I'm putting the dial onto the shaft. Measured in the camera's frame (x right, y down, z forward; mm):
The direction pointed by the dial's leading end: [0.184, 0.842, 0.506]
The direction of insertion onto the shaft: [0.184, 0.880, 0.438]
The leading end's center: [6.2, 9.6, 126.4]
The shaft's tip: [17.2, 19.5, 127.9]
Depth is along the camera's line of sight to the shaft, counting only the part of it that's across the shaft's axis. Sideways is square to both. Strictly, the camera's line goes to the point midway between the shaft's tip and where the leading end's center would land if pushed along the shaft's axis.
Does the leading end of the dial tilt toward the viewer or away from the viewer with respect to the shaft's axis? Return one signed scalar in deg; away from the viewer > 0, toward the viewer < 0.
4
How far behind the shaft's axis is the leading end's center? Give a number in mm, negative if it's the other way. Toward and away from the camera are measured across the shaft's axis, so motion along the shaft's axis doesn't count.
3.2
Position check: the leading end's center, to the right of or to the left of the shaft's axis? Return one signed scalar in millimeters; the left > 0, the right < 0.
9.0
